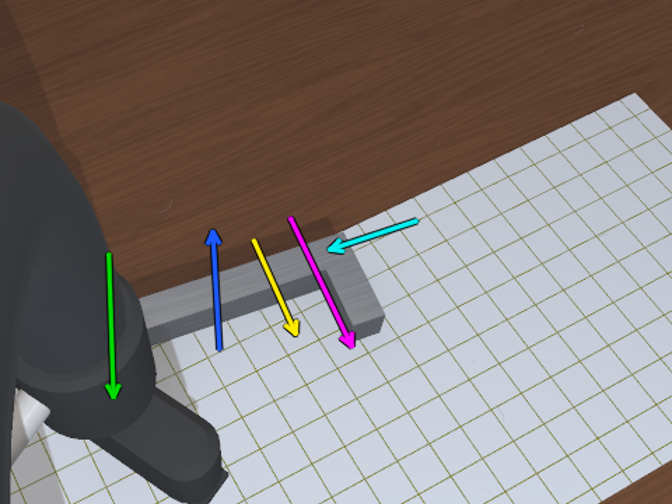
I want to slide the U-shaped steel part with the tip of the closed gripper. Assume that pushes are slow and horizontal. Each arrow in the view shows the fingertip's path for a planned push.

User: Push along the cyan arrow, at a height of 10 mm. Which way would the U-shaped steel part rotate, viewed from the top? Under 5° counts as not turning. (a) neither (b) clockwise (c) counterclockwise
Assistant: a
